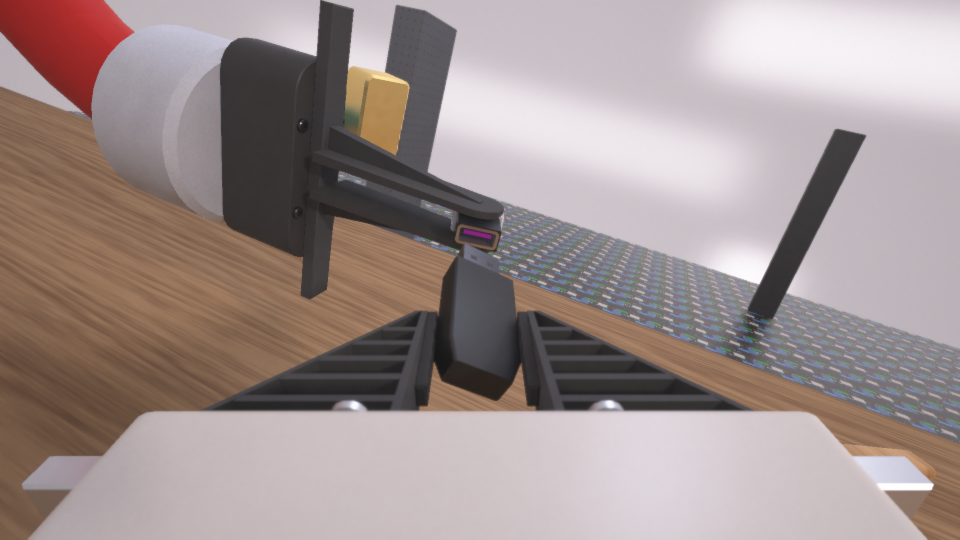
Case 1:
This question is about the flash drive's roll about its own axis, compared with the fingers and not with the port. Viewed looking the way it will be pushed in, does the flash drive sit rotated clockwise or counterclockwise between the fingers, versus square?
clockwise
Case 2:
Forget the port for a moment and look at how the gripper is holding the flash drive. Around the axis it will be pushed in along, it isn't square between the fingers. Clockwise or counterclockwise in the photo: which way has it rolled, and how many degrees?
clockwise, 28 degrees
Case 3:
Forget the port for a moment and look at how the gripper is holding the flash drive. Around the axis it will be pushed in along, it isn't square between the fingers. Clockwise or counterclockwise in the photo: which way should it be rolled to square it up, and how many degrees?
counterclockwise, 28 degrees
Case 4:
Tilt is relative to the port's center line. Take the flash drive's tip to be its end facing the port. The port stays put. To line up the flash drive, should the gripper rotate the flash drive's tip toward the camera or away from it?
Rotate the tip 8° away from the camera.
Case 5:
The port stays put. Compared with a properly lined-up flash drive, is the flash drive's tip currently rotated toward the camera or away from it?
The tip is rotated 8° toward the camera.
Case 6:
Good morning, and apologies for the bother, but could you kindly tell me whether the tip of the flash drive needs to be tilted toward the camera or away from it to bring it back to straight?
Away
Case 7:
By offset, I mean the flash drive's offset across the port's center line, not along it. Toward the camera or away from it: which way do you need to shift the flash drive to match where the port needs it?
Away
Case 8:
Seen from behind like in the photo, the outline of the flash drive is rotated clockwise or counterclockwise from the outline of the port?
clockwise
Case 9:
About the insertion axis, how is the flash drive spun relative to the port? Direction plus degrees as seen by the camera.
CW 15°
